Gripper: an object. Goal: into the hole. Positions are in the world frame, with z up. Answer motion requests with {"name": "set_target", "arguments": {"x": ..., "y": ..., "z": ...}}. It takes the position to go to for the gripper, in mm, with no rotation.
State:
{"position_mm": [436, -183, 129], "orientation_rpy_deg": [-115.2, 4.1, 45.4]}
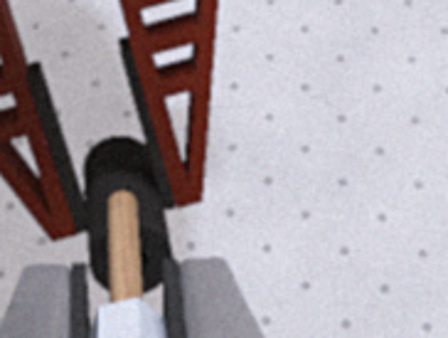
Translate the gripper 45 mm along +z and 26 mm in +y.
{"name": "set_target", "arguments": {"x": 436, "y": -157, "z": 174}}
